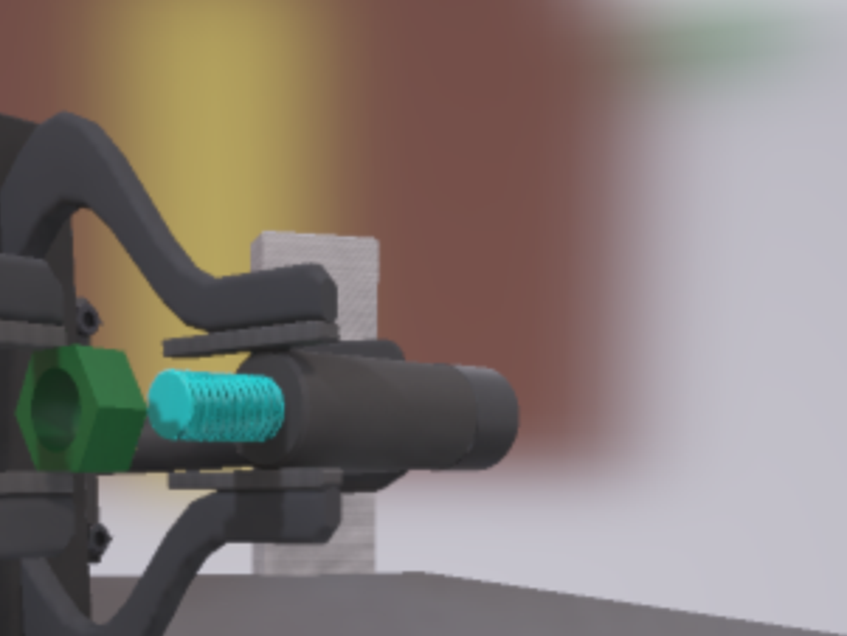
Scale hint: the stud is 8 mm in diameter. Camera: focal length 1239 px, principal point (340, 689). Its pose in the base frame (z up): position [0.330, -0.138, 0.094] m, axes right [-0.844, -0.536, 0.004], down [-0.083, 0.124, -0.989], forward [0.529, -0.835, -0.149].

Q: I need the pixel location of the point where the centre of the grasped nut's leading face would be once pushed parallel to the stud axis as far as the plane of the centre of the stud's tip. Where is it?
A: (156, 415)
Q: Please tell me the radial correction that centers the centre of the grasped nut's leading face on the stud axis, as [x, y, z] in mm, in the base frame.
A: [-1.9, 0.4, 1.1]
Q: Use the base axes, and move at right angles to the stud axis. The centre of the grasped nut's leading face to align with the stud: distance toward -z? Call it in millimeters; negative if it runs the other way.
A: -1.1
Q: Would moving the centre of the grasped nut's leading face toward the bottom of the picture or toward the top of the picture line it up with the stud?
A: up
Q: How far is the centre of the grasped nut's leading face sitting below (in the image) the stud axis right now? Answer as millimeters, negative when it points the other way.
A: 1.2
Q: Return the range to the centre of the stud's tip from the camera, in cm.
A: 14.5 cm
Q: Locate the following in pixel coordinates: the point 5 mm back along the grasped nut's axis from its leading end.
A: (69, 411)
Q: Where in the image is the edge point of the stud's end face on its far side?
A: (145, 404)
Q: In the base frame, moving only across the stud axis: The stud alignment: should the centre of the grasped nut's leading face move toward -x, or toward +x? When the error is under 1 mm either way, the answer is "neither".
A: -x
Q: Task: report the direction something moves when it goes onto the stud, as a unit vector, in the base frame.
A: [-0.17, -0.99, 0.02]
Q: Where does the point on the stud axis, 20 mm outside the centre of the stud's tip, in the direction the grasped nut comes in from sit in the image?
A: (14, 397)
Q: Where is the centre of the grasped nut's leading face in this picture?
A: (106, 413)
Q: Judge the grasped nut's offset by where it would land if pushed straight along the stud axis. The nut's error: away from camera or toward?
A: Away from the camera.
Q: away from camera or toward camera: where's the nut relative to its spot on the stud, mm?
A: away from camera, 1.9 mm
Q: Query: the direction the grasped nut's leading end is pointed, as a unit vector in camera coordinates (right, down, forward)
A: [0.66, -0.11, 0.74]
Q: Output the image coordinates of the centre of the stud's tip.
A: (167, 404)
